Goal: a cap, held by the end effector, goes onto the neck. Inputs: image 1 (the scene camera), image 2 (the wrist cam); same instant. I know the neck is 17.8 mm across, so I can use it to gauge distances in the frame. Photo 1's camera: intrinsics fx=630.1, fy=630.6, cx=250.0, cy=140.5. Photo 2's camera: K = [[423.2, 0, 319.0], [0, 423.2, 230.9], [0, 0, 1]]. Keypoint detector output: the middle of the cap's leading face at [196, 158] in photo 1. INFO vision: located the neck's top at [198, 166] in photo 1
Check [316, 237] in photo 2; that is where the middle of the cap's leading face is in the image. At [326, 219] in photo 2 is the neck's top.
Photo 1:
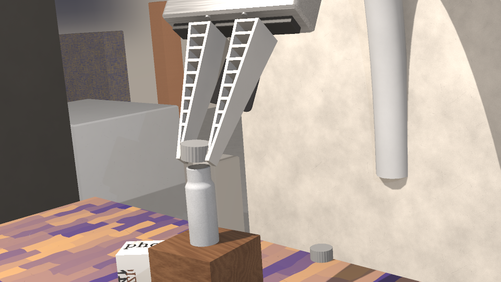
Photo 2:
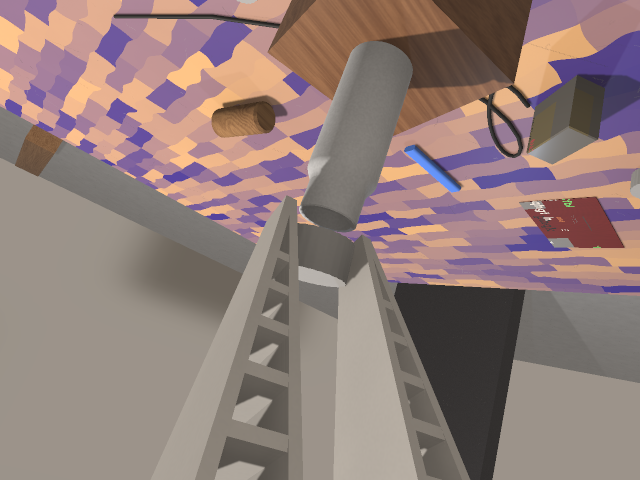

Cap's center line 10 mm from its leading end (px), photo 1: [195, 145]
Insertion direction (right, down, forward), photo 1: [0.07, 0.98, 0.19]
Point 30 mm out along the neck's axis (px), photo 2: [292, 316]
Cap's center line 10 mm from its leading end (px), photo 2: [308, 270]
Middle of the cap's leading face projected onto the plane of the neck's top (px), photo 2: [323, 218]
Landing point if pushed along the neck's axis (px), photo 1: [196, 166]

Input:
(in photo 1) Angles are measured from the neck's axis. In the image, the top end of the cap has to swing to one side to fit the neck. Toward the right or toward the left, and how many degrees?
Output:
Toward the left, 4°

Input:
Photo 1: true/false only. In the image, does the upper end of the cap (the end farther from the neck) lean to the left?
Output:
false

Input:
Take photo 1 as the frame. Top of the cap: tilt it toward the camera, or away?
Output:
Away

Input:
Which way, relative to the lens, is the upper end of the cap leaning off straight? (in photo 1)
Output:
Toward the lens
